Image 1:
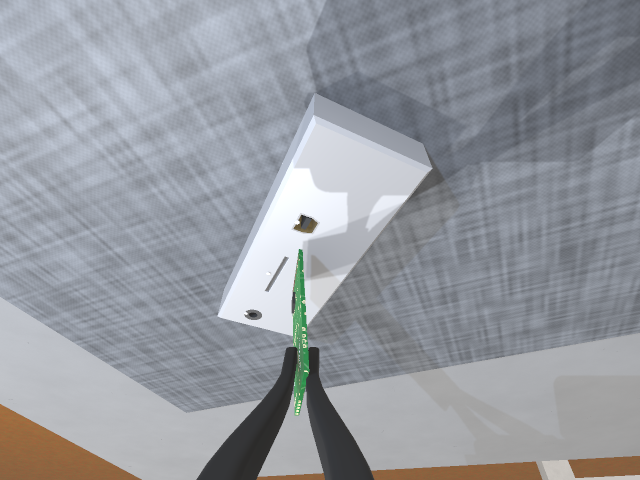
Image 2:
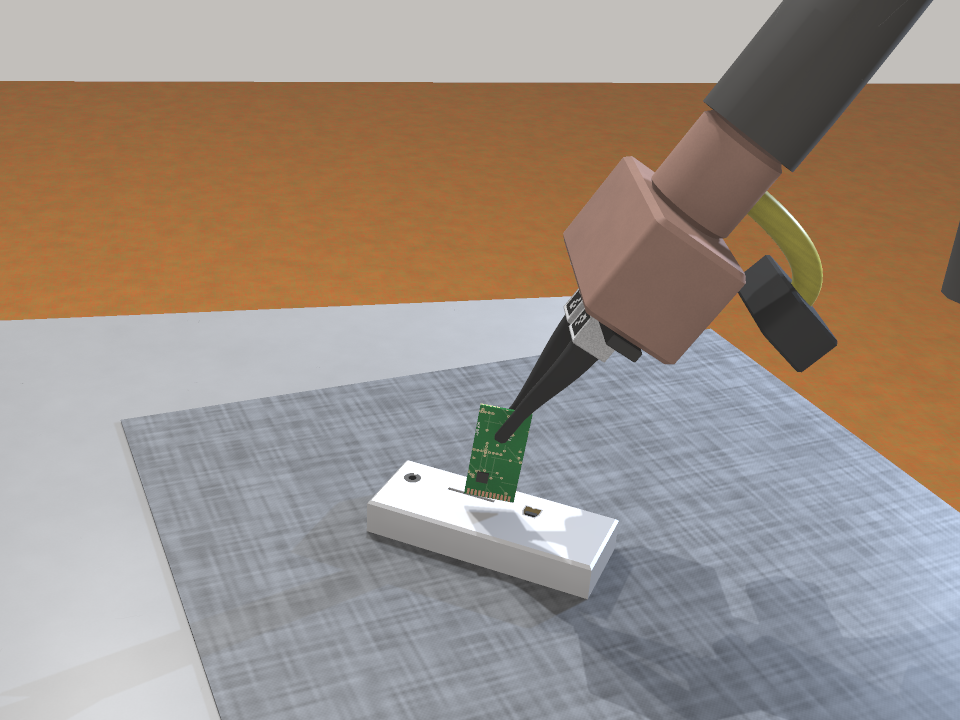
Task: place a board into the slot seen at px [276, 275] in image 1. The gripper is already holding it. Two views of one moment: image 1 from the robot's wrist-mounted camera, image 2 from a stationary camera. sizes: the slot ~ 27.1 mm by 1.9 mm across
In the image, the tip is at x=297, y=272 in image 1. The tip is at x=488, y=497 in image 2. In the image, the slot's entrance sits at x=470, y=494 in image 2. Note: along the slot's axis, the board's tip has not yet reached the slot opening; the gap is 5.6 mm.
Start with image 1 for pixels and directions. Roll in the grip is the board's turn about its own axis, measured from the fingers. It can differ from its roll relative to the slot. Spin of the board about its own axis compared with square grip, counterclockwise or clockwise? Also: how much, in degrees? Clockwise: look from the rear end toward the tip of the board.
Clockwise, 9°

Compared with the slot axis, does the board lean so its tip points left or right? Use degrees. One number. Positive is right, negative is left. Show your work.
Tip at x=297, y=272
50 mm back along its center line: x=300, y=374
If it were straight, that would be at x=289, y=381
The difference has a component of 10.1 px right
At about 2.94 px/mm, that's 10.1 / 2.94 = 3.4 mm
Its rear end leans asin(3.4 / 50) = 4° that way, so its tip points left
=> -4

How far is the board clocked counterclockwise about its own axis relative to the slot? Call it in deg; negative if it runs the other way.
16

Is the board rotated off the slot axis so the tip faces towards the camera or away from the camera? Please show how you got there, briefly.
If it were straight, the board would be seen about 49° from end-on
It's seen about 43° from end-on
Its rear end leans 49 - 43 = 6° towards the camera, so its tip points away from the camera
=> Away

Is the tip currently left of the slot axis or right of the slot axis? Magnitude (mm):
Right, 9.2 mm

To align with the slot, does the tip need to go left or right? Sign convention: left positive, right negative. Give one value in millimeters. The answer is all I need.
9.2

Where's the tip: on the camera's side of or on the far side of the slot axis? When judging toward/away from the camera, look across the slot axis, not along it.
Camera's side
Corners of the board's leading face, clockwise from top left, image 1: x=298, y=248, x=302, y=249, x=295, y=293, x=292, y=293
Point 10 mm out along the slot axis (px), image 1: x=274, y=292
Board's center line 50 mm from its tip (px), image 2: x=504, y=420
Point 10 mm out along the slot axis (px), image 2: x=471, y=479
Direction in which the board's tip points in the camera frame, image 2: [-0.15, 0.84, 0.53]
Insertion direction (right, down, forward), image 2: [-0.06, 0.88, 0.47]
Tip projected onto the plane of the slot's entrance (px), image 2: x=488, y=506
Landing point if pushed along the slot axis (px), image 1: x=297, y=262
